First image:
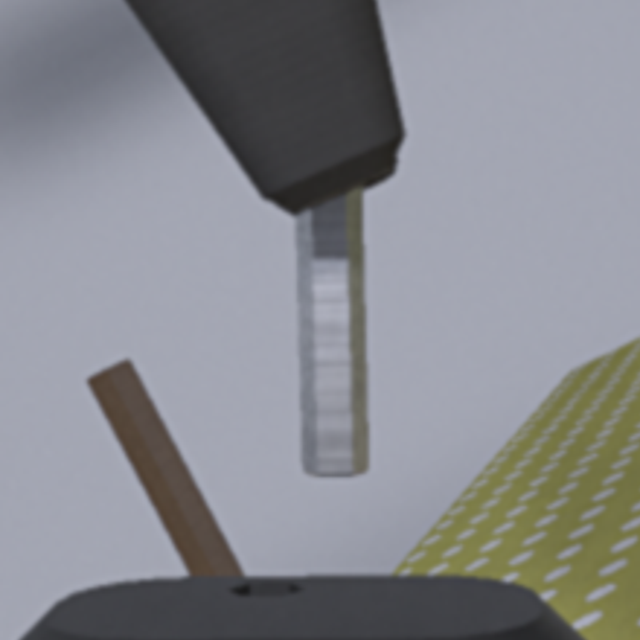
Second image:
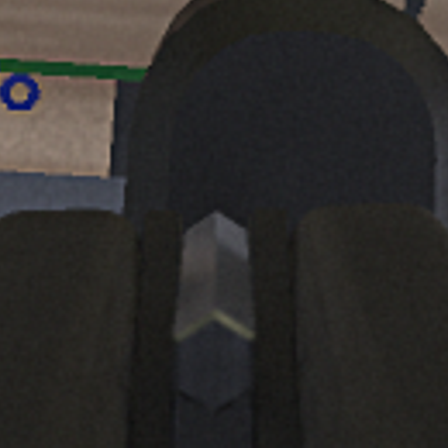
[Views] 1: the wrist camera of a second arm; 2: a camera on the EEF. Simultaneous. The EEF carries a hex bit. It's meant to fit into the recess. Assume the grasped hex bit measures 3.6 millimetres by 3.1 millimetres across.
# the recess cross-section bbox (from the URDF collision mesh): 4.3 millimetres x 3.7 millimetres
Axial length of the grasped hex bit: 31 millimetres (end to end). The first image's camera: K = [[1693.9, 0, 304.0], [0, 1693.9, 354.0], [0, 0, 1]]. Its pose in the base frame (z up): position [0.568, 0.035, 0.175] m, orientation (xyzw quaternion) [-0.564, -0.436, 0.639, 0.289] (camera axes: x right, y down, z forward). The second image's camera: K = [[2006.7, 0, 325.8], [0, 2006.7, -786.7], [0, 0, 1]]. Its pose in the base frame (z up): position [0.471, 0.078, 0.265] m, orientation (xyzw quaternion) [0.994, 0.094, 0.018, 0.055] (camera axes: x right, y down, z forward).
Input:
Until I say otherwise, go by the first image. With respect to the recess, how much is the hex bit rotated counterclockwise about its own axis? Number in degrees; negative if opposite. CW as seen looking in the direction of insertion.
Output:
4

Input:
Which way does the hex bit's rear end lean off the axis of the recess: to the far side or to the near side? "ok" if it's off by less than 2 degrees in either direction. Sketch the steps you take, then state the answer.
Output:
If it were straight, the hex bit would be seen about 82° from end-on
It's seen about 83° from end-on
Its rear end leans 83 - 82 = 1° to the far side, so its tip points to the near side
So: ok
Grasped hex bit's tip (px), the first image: [336, 473]
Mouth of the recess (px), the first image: [265, 589]
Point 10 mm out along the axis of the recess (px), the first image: [260, 402]
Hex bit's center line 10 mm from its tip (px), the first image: [331, 286]
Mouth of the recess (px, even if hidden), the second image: [227, 312]
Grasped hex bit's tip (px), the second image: [215, 249]
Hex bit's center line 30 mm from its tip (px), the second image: [214, 360]
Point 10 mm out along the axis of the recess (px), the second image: [229, 347]
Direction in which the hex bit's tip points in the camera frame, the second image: [-0.05, 0.34, 0.94]
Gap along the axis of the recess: 6.0 mm
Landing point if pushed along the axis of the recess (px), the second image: [214, 233]
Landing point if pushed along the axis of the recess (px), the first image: [338, 585]
